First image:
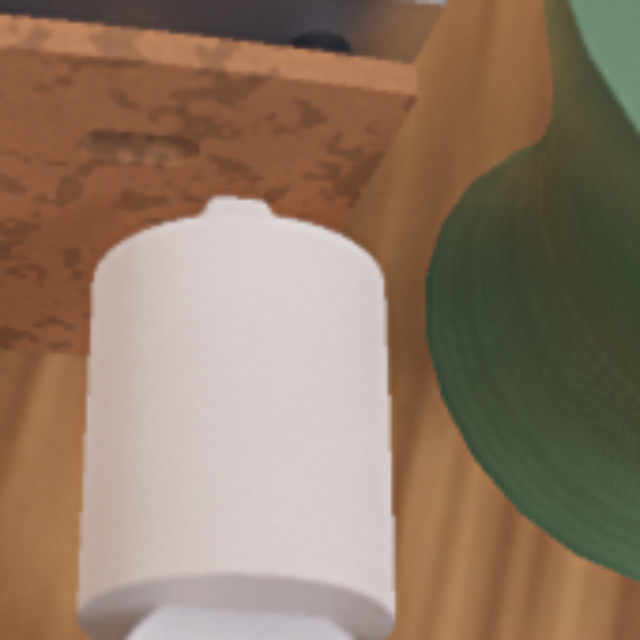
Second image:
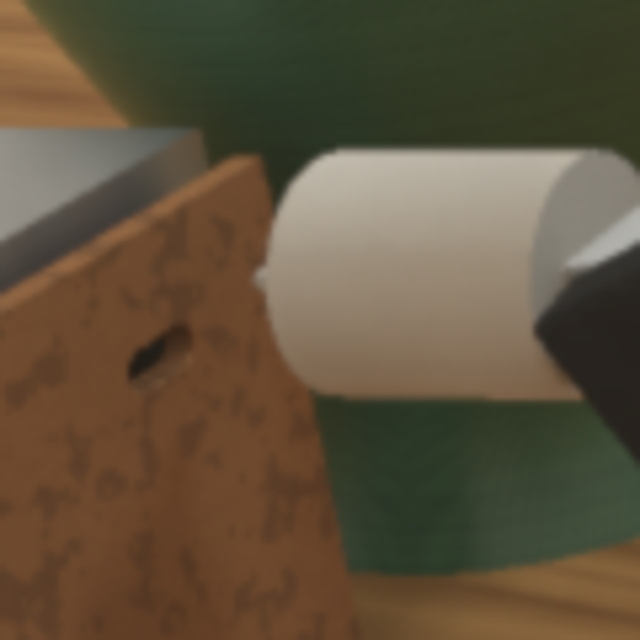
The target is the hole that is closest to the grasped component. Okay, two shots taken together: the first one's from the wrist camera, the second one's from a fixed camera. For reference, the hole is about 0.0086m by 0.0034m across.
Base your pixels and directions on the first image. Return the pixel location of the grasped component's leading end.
[238, 204]
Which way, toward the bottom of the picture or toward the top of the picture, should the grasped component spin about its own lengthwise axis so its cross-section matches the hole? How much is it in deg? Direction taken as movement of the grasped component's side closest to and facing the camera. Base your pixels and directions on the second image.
2° up
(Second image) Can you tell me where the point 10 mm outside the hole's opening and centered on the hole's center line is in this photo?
[269, 359]
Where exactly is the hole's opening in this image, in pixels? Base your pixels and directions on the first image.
[138, 148]
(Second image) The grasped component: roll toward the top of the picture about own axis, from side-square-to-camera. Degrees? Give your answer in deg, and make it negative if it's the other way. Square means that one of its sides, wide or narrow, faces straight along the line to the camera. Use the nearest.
-24
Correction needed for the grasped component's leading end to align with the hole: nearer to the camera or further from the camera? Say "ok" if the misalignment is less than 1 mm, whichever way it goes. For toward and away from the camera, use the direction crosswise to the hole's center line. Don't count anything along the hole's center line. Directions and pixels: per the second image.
nearer
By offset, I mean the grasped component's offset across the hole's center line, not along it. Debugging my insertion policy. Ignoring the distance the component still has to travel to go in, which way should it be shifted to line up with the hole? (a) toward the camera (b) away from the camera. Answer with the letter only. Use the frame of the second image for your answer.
a
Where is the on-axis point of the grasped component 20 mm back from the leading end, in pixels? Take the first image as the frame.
[237, 468]
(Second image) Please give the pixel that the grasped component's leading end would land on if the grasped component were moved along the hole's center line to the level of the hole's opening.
[193, 273]
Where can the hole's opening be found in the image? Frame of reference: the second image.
[162, 358]
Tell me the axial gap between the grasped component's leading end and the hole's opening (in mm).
7.1
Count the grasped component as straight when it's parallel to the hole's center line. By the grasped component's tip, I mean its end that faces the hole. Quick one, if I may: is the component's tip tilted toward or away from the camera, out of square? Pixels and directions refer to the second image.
Away
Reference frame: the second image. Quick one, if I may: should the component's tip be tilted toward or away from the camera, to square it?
Toward
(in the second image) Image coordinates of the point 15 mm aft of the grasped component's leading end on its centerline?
[428, 274]
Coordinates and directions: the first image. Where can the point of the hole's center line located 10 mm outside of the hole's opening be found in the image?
[139, 265]
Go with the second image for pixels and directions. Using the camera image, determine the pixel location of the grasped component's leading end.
[269, 273]
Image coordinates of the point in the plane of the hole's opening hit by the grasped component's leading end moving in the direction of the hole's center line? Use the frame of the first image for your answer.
[235, 120]
